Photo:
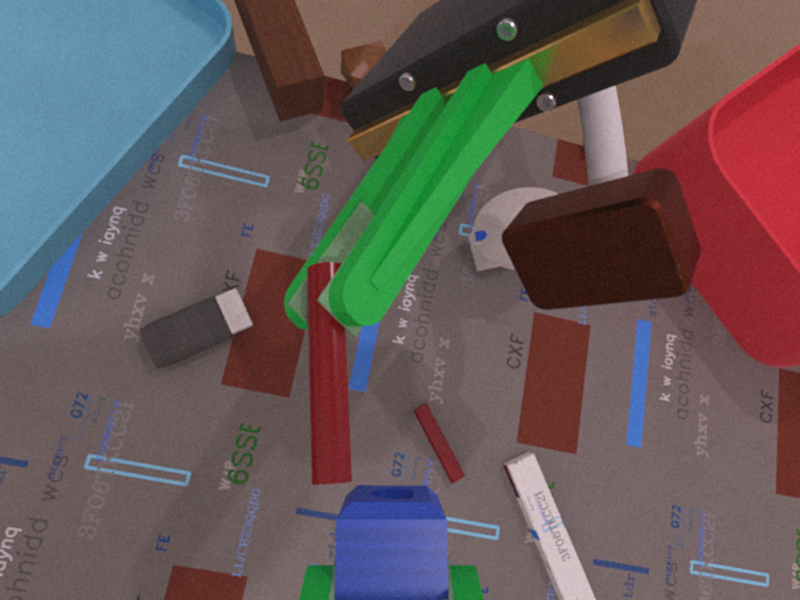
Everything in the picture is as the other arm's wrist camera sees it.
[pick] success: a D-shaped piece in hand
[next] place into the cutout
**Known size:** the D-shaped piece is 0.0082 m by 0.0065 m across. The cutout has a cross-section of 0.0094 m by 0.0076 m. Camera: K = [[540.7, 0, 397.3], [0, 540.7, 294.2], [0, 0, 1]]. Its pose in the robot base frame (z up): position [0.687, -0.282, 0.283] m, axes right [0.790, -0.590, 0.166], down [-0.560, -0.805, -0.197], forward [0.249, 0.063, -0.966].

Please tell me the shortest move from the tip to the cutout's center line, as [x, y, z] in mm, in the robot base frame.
[8.9, -6.7, 1.3]

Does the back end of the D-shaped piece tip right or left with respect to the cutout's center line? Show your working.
Tip at [334, 482]
30 mm back along its center line: [329, 321]
If it were straight, that would be at [338, 317]
The difference has a component of 10.3 px left
At about 5.22 px/mm, that's 10.3 / 5.22 = 2.0 mm
Its back end leans asin(2.0 / 30) = 4° that way, so its tip points right
Answer: Left

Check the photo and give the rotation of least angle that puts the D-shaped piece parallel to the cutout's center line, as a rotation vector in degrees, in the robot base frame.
[7, -5, -3]

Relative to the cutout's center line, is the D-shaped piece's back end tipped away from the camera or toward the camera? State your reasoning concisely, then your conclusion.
If it were straight, the D-shaped piece would be seen about 80° from end-on
It's seen about 88° from end-on
Its back end leans 88 - 80 = 8° away from the camera, so its tip points toward the camera
Answer: Away

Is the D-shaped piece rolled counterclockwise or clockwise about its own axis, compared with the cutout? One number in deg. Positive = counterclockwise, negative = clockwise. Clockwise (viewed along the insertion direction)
19

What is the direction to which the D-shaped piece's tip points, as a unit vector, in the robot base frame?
[-0.55, -0.83, 0.10]

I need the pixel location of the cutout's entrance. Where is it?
[396, 493]

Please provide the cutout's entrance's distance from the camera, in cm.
10.4 cm

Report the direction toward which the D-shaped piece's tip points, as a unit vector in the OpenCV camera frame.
[0.07, 0.95, -0.29]

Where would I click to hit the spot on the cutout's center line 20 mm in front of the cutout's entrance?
[397, 381]

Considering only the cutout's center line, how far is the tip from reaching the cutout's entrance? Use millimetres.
1.9 mm

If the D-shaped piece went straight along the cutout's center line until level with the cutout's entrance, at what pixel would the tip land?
[334, 493]

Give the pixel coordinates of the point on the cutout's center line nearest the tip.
[396, 482]
